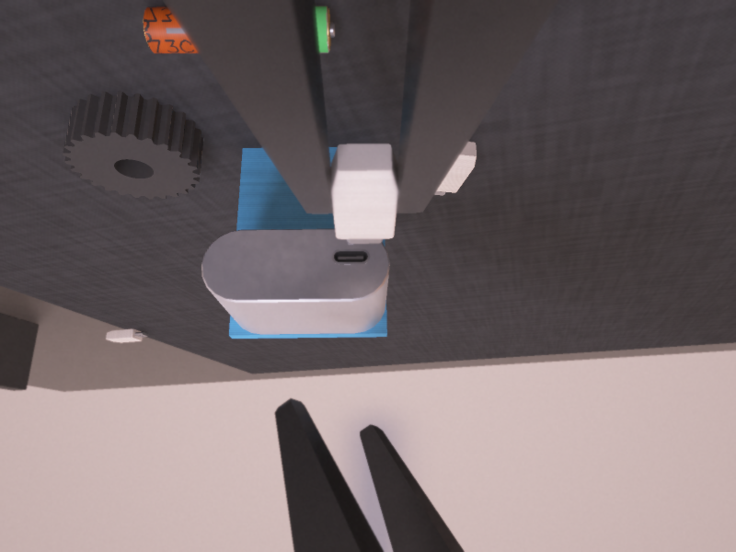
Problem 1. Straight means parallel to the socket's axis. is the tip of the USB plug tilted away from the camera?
no

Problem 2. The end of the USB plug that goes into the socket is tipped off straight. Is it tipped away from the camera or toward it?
toward

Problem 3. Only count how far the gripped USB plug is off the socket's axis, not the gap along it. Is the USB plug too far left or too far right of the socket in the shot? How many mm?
Right, 3.6 mm

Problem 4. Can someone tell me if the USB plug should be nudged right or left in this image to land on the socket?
It should be nudged left.

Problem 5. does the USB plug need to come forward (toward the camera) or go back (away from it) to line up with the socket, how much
back, 2.9 mm
